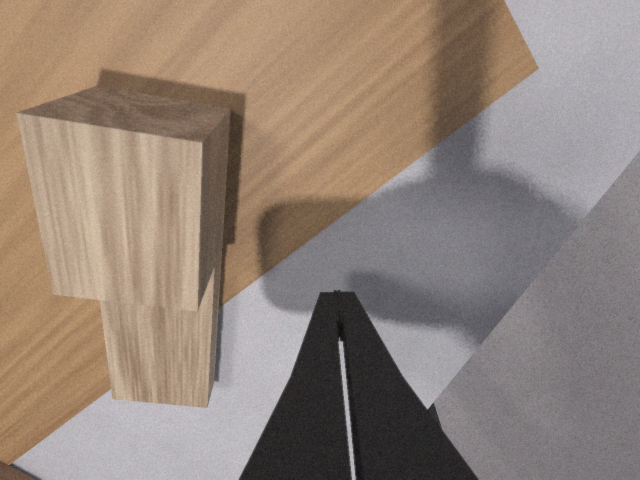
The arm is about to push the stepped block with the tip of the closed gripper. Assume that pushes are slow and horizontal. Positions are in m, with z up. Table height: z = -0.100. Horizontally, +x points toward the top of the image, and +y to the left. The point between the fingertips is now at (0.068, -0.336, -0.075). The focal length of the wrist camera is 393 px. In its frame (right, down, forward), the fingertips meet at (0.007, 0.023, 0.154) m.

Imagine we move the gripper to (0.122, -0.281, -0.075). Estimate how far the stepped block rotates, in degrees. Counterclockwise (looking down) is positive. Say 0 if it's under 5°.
18
